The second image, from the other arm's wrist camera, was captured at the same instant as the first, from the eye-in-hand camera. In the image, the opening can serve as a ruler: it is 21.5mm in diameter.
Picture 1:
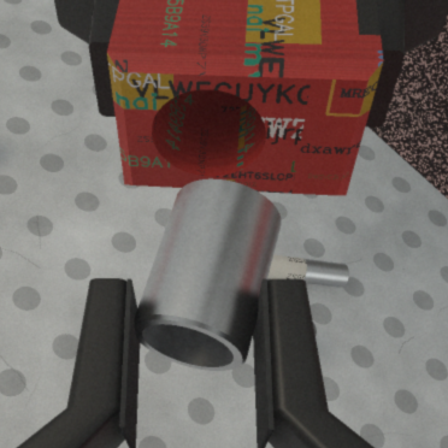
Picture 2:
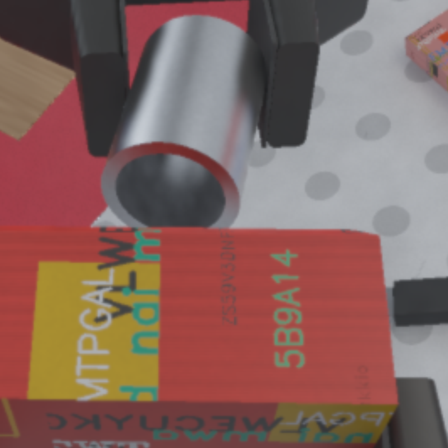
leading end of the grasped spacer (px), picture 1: x=227, y=213
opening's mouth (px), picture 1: x=208, y=135
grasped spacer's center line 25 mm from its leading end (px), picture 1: x=189, y=339
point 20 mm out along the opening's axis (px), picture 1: x=200, y=217
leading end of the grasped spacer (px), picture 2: x=169, y=195
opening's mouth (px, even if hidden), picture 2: x=206, y=291
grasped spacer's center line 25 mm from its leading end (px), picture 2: x=202, y=74
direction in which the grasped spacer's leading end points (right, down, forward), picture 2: [-0.21, 0.82, -0.53]
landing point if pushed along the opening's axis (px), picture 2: x=168, y=301
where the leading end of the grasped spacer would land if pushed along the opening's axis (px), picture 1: x=232, y=147
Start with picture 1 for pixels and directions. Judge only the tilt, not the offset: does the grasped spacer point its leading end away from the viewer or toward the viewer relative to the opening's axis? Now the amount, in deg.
toward, 7 degrees
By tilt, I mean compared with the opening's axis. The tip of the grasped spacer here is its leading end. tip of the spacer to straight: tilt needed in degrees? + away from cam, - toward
+7°
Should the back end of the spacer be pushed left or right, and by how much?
Right, 11°
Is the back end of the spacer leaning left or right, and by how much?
Left, 11°
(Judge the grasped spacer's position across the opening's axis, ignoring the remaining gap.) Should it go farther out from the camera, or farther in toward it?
Farther in toward the camera, 2.5 mm.
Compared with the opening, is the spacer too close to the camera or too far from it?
Too far
